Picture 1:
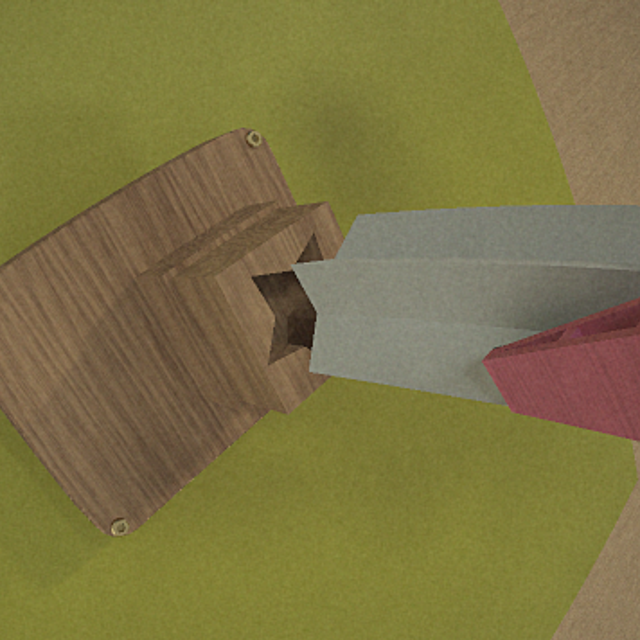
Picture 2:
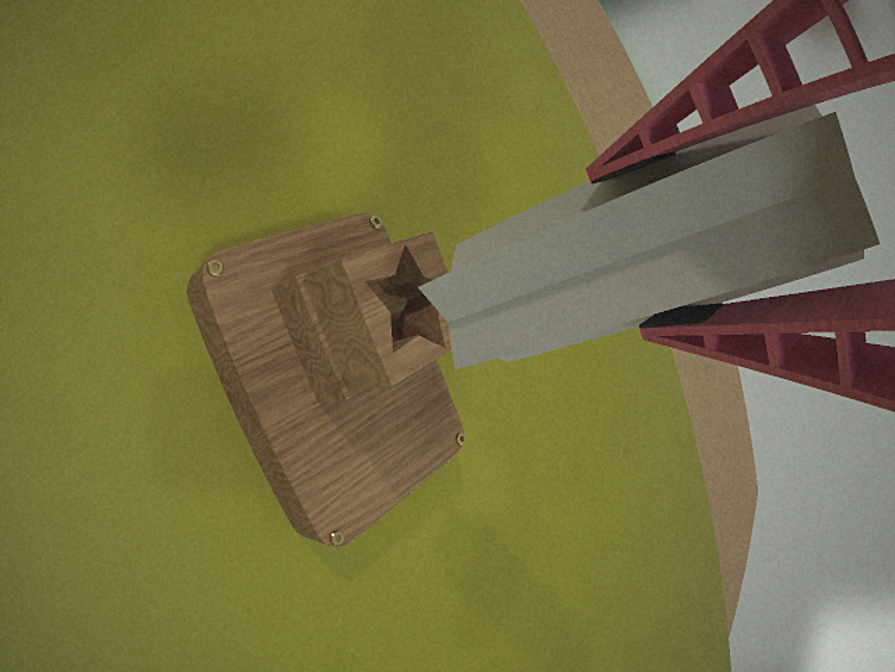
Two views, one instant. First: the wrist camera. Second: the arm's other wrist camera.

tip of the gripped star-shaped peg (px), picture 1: [351, 301]
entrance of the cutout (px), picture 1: [308, 305]
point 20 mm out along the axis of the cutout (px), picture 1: [361, 309]
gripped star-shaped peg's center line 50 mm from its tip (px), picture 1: [568, 316]
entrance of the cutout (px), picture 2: [413, 301]
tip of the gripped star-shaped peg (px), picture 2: [470, 310]
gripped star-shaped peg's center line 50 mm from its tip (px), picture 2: [641, 247]
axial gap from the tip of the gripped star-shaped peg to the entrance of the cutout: 26.3 mm
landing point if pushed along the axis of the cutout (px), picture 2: [407, 327]
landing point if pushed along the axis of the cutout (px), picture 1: [280, 297]
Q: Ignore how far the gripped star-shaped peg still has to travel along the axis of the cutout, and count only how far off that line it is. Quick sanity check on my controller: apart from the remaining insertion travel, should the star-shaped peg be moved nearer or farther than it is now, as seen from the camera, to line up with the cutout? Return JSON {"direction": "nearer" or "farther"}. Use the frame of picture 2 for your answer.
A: {"direction": "farther"}
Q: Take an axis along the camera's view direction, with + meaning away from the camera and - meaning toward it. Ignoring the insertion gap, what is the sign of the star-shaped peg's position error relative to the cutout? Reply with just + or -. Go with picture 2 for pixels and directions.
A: -
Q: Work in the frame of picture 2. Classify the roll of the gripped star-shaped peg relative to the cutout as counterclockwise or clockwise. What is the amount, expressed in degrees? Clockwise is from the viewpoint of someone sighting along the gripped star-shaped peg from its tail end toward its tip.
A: 0.0°
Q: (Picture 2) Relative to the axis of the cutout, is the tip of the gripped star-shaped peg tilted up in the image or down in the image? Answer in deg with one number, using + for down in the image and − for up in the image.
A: 3.9
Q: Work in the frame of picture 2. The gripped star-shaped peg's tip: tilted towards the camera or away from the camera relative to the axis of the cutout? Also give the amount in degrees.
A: towards, 1.3°
